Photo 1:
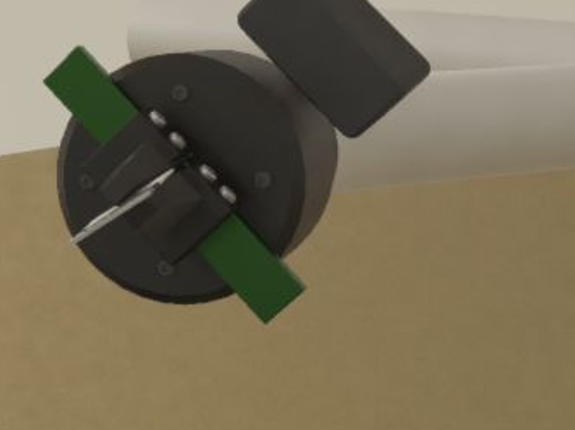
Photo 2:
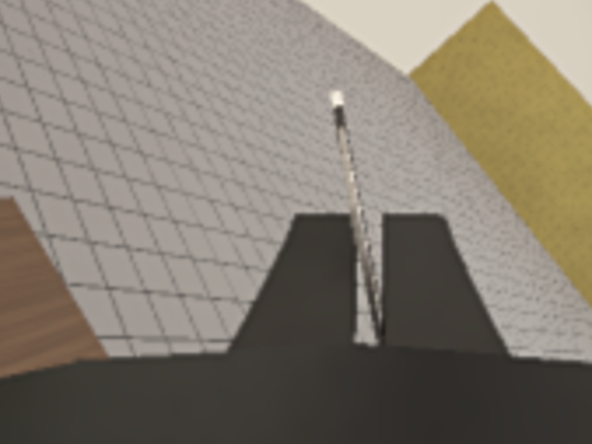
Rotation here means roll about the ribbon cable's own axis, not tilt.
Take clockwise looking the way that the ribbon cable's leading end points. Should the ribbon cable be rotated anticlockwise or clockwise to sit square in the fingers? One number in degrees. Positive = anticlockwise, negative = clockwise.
-10
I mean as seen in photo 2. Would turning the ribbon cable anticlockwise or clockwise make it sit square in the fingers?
Clockwise
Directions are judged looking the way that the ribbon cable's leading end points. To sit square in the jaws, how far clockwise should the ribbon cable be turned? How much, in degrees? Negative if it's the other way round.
10
